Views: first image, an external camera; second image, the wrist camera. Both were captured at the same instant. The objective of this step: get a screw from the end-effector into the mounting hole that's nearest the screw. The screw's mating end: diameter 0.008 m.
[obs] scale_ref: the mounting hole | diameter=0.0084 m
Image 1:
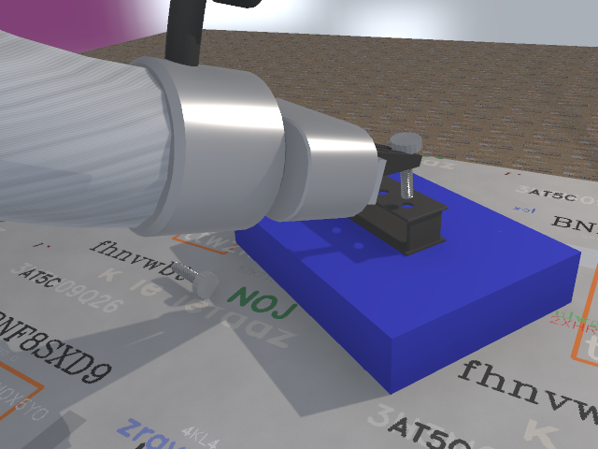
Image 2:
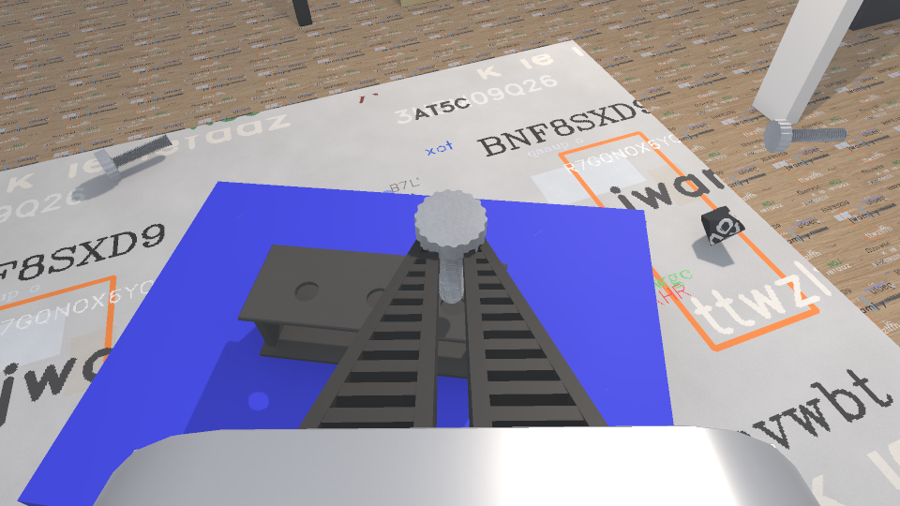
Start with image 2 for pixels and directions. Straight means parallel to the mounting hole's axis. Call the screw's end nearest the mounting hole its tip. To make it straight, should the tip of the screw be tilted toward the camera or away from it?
The tip should be tilted 6.8° toward the camera.
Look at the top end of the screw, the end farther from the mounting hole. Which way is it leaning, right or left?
Right
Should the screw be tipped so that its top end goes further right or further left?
left
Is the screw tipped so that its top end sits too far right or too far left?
right
